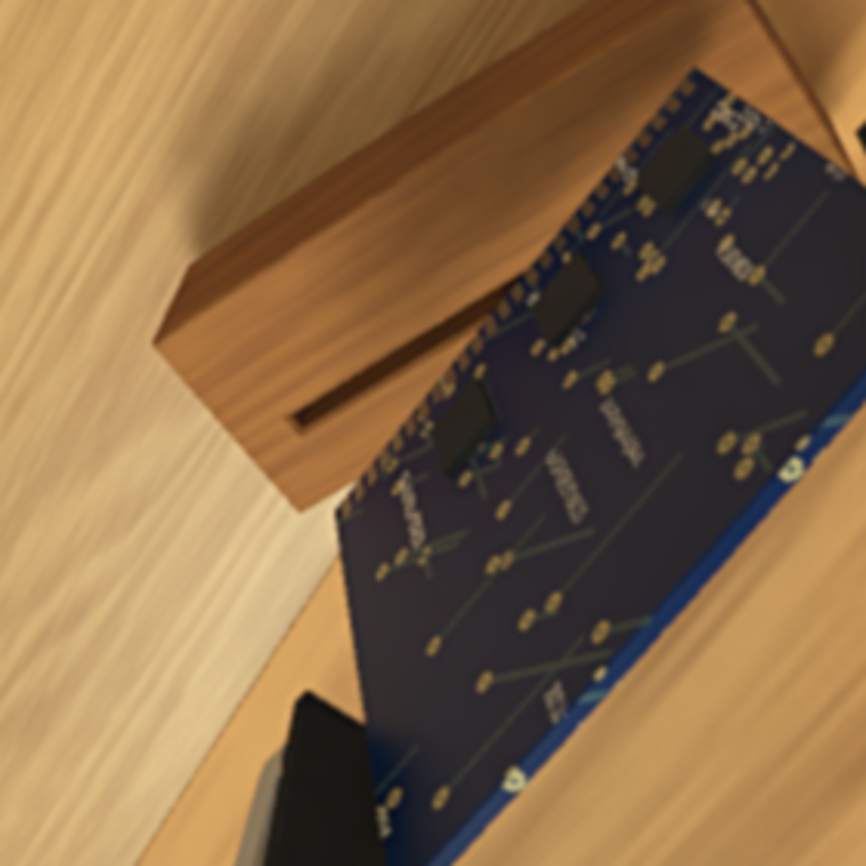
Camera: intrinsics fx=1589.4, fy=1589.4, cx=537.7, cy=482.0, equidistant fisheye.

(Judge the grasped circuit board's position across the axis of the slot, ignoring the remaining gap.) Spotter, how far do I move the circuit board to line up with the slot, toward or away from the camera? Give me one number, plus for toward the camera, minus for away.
-3 mm
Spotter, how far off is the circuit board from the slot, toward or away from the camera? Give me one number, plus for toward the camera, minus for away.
+3 mm
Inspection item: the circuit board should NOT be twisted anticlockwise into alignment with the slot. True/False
True
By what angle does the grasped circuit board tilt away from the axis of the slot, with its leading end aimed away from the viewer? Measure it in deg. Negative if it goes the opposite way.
7
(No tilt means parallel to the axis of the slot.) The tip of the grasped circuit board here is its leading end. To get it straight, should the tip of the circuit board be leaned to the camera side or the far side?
Lean it 7° to the camera side.
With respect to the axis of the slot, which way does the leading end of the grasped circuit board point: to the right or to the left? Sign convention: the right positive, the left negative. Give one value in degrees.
-10
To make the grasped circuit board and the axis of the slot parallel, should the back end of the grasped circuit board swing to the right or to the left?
Left
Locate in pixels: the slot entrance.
(514, 290)
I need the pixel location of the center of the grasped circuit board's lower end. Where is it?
(514, 297)
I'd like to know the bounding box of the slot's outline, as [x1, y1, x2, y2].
[292, 140, 757, 430]
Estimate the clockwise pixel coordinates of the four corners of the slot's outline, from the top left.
(292, 416), (746, 140), (757, 157), (304, 430)
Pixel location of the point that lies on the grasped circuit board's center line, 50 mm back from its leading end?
(641, 548)
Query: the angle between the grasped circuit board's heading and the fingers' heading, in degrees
12°
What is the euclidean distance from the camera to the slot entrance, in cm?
15.5 cm
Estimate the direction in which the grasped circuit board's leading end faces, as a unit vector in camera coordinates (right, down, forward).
[-0.18, -0.42, 0.89]
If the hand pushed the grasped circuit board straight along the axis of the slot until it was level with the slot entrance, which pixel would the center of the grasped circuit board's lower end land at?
(515, 264)
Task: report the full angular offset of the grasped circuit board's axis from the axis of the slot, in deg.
12°
